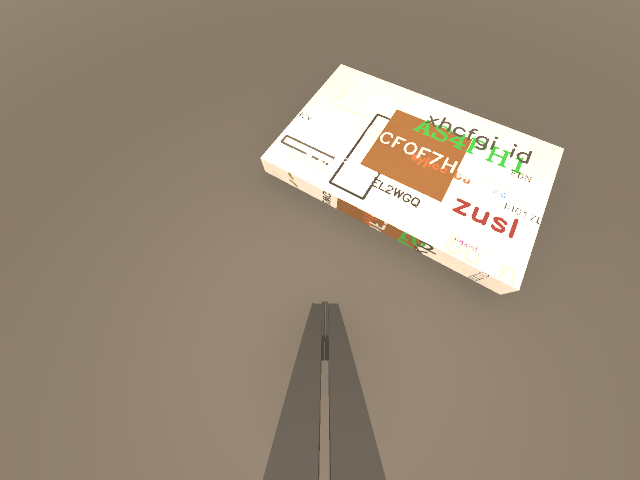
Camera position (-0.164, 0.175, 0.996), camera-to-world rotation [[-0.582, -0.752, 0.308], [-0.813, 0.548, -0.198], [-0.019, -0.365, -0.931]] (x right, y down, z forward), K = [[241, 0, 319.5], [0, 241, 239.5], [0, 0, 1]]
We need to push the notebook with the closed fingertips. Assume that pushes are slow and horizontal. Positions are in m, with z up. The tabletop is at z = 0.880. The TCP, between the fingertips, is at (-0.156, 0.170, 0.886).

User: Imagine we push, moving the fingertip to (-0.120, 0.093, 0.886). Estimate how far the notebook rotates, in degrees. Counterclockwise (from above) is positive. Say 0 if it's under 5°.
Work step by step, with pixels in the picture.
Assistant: The push goes from (325, 312) to (399, 171).
In the picture, it goes mostly up.
The center of mass is at (407, 160).
The push's line passes through the center of mass.
Pushing up, through the center of mass, slides it with almost no turn.
Answer: 0
